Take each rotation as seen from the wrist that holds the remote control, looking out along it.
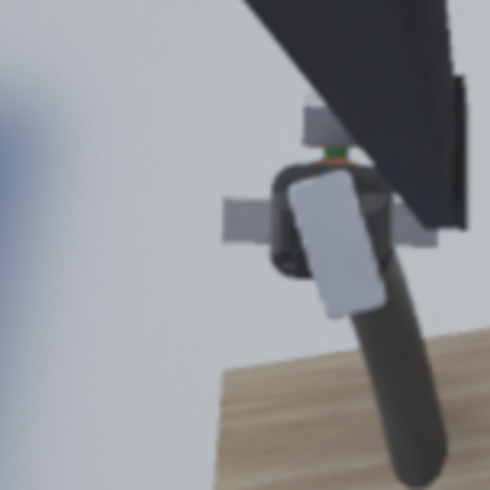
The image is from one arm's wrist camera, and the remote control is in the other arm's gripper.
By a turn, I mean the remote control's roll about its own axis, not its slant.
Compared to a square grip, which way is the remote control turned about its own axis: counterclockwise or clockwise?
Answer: clockwise
